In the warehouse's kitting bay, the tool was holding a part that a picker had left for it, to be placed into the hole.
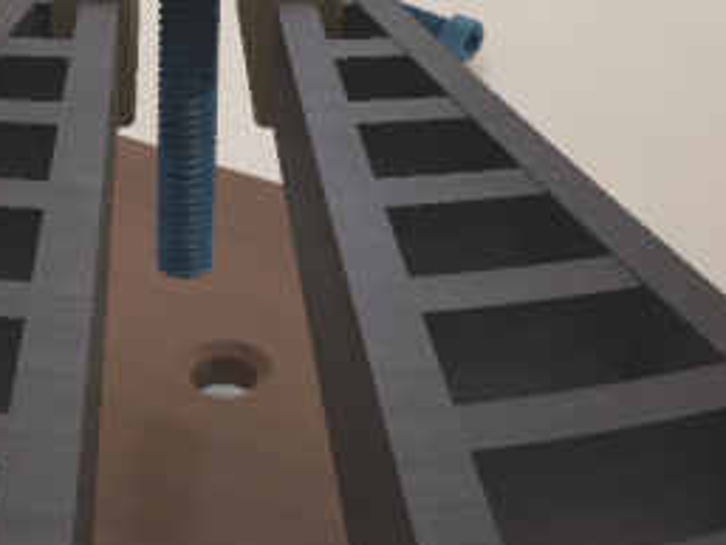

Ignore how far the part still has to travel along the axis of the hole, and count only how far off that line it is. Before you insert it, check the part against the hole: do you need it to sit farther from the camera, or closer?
Closer
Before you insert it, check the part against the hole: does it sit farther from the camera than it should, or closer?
Farther
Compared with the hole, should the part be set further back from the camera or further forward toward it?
Further forward
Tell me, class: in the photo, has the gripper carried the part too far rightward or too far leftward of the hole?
It has carried it too far leftward.
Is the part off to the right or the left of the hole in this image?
The left
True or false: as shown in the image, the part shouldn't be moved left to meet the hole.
True
